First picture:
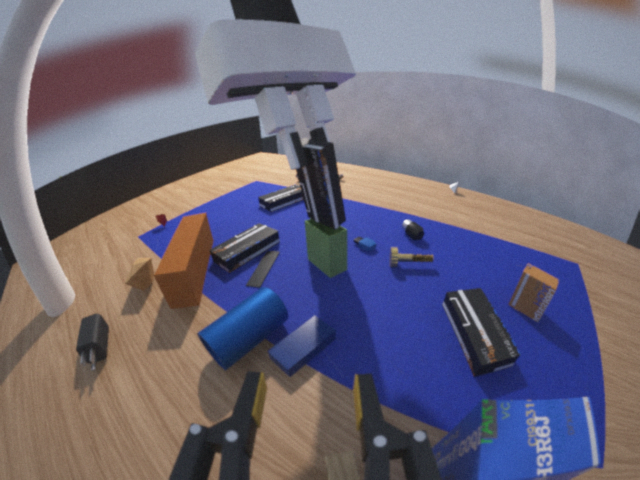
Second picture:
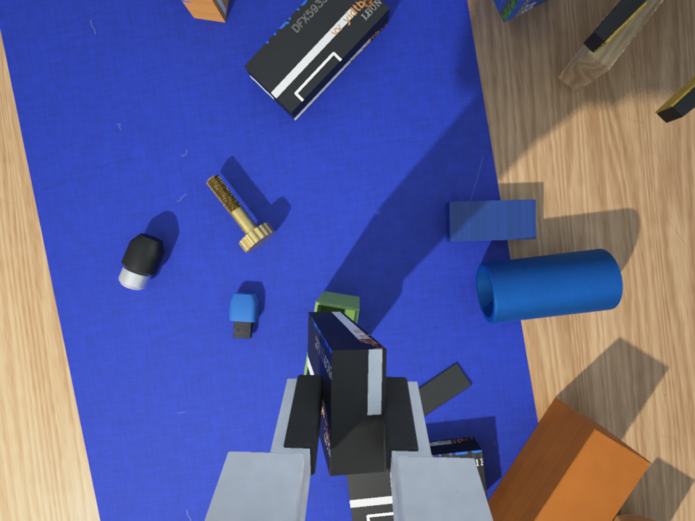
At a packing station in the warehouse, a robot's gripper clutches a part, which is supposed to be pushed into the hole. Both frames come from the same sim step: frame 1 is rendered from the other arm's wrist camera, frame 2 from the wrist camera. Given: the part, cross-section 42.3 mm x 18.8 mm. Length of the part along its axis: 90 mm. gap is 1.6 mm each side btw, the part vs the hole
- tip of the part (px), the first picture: (326, 219)
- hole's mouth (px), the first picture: (325, 224)
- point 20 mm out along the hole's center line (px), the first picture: (324, 208)
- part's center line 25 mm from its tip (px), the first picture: (322, 200)
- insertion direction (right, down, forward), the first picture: [0.04, 0.86, 0.51]
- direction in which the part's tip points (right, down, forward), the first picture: [0.17, 0.76, 0.63]
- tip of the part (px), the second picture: (324, 350)
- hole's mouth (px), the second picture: (330, 347)
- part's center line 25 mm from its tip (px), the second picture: (331, 362)
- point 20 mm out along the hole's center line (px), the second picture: (328, 356)
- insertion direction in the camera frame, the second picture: [0.02, -0.04, 1.00]
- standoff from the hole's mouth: 6 mm
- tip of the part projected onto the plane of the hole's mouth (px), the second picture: (325, 347)
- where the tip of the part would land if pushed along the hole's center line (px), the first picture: (326, 223)
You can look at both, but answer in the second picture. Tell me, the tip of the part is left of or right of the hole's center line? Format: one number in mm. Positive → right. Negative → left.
-3
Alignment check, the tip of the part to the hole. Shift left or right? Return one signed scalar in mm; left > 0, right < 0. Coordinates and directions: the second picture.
-3
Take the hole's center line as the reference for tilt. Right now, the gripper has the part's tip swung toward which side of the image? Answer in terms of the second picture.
Left
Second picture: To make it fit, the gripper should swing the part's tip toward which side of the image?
Right
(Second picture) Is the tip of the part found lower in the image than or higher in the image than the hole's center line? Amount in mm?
0 mm
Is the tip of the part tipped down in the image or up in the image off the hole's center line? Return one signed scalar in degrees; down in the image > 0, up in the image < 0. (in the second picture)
0.8
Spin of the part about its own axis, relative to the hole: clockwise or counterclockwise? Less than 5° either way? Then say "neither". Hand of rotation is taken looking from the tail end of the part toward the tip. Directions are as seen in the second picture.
counterclockwise
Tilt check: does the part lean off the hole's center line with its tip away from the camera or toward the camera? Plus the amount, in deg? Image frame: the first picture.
away, 8.8°
